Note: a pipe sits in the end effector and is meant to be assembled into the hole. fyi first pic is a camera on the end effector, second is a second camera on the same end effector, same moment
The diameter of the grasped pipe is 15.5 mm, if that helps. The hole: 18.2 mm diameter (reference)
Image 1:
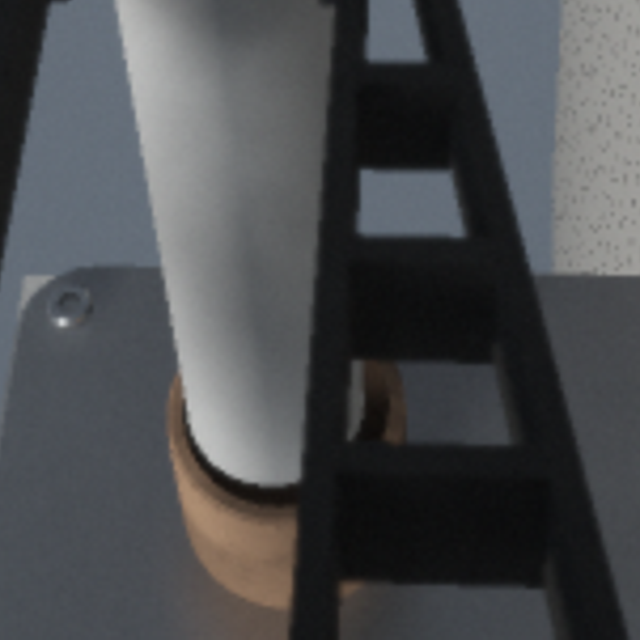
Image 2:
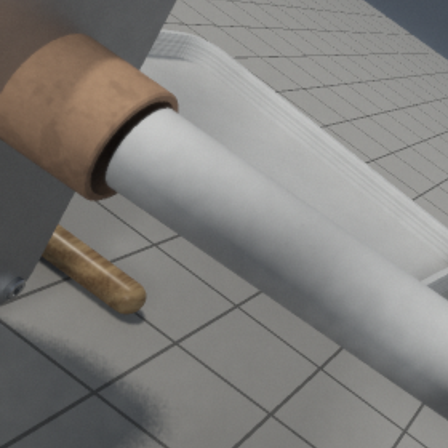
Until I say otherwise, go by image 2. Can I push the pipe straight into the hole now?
Yes. It's lined up and straight, so guide it straight in.
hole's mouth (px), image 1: x=286, y=406
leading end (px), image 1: x=275, y=400
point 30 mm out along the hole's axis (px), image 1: x=263, y=217
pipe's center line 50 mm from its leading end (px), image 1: x=233, y=50
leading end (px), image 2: x=142, y=148
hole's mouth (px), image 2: x=134, y=148
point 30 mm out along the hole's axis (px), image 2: x=287, y=255
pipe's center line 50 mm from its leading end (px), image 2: x=399, y=326
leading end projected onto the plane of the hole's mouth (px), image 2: x=136, y=144
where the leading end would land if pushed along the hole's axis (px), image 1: x=276, y=407
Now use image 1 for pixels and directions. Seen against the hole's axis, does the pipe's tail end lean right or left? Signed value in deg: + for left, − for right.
0
